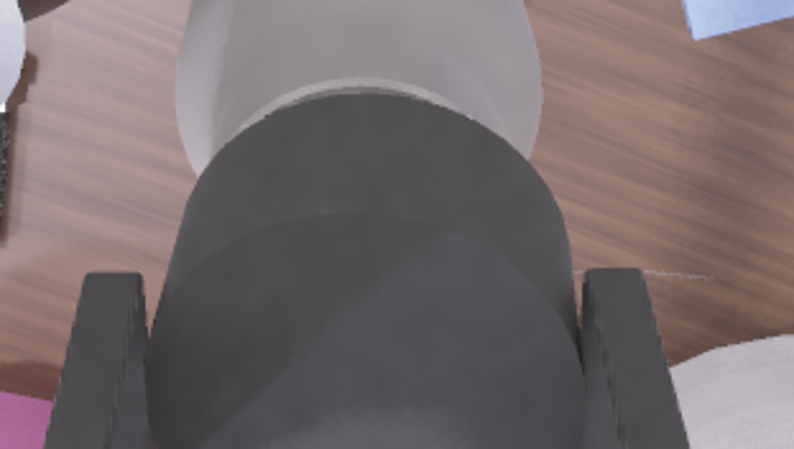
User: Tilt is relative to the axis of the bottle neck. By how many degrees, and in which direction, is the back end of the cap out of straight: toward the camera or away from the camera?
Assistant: 5°, away from the camera
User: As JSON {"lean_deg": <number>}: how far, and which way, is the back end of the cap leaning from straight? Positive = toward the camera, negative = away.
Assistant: {"lean_deg": -5}
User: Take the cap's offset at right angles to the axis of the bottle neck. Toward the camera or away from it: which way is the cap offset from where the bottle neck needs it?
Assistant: Toward
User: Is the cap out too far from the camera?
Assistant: No
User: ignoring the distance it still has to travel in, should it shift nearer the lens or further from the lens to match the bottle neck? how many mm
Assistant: further from the lens, 1.5 mm
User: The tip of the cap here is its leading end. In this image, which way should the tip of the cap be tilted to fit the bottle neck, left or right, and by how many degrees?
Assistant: Left, 4 degrees
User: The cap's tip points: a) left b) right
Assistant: b
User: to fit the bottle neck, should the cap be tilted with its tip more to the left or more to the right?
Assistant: left
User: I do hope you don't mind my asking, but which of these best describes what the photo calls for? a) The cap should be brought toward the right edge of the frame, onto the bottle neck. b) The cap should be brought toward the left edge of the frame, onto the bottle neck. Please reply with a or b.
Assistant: b
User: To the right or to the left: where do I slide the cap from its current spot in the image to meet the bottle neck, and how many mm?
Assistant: To the left, 1.3 mm
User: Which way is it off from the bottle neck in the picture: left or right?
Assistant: Right
